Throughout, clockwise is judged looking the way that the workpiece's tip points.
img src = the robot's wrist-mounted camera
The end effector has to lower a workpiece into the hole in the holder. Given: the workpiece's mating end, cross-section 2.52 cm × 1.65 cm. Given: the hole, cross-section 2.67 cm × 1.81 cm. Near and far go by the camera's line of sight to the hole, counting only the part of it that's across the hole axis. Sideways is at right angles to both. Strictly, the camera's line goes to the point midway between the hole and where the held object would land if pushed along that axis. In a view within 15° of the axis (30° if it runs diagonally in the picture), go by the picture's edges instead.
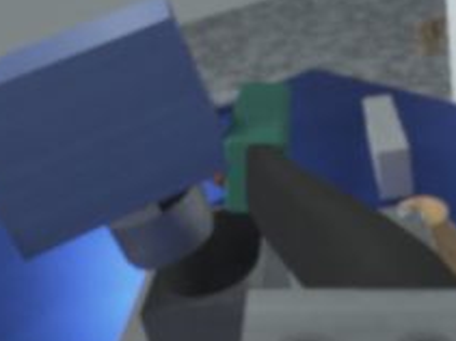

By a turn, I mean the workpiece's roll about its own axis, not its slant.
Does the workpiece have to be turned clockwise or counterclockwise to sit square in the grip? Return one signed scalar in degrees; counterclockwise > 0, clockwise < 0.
-15
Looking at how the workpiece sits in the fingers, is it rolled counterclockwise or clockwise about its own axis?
counterclockwise
